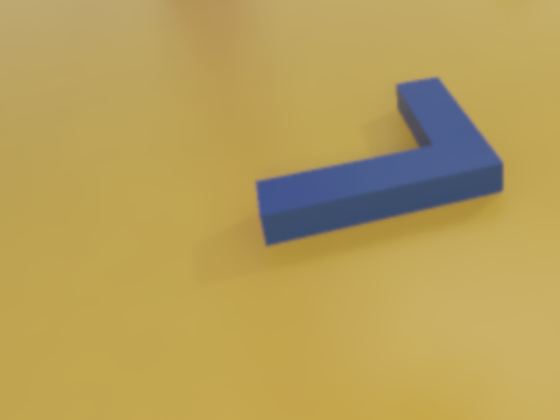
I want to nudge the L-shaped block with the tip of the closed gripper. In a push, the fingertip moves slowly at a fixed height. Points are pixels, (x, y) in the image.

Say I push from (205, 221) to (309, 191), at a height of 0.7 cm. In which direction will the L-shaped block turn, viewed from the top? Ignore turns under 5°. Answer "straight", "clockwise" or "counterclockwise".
straight
